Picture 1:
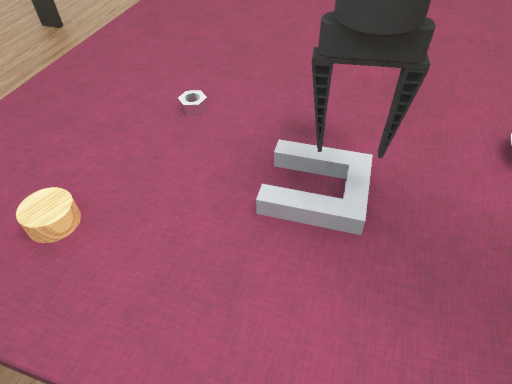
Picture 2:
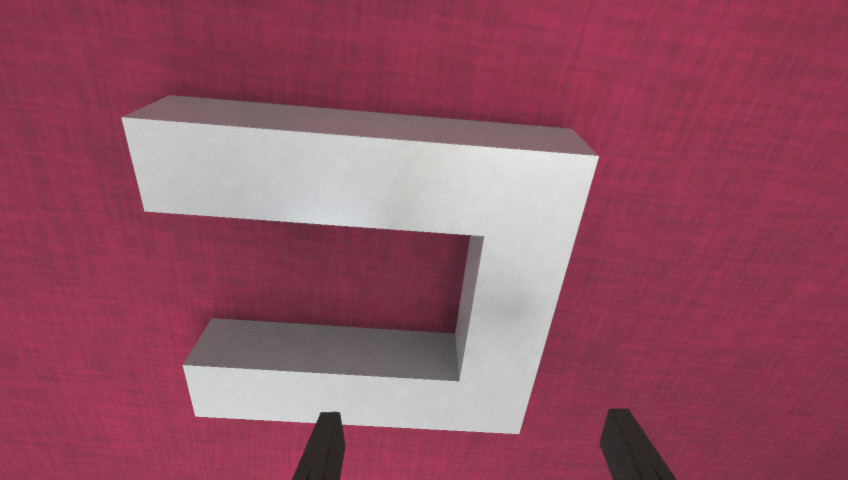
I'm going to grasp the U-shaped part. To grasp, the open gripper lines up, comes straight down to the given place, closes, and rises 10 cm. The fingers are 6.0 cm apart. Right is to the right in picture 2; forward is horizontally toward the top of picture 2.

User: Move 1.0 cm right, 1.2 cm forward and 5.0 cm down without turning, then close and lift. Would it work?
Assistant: Yes.
